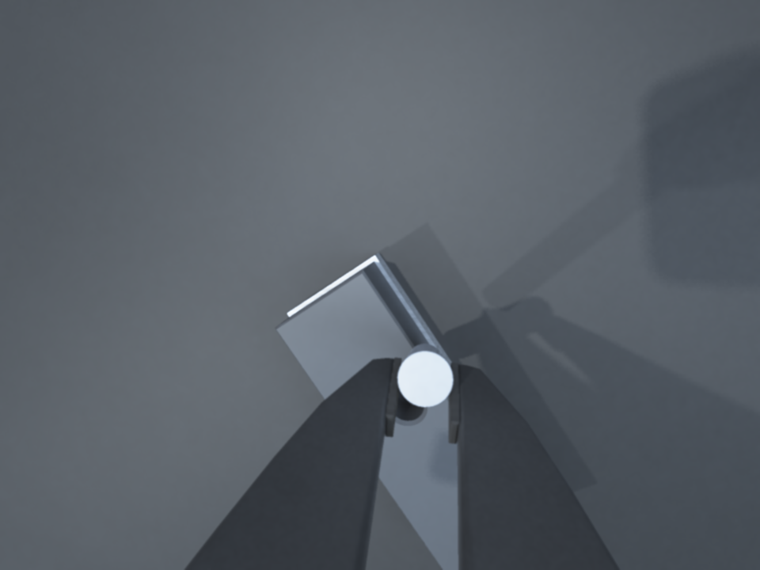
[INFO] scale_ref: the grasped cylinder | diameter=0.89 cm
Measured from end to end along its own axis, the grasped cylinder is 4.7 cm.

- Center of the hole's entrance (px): x=406, y=406
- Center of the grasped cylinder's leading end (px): x=425, y=361
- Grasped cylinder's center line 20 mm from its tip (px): x=425, y=367
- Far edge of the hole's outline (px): x=401, y=421
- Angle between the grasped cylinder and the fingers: 35.3 degrees
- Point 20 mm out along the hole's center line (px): x=392, y=445
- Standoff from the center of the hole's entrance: 0.27 cm
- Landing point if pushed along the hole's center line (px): x=426, y=357
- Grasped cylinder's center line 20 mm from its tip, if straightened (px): x=414, y=394
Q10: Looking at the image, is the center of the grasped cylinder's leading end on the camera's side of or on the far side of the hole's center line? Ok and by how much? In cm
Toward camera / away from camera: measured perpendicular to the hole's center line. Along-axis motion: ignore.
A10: 1.51 cm to the camera's side
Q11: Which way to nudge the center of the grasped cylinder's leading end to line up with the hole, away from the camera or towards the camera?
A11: Away
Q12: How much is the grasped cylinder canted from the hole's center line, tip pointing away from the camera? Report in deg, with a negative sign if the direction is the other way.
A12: 19.0
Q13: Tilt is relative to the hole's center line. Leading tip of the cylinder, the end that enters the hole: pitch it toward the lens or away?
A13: Toward the lens
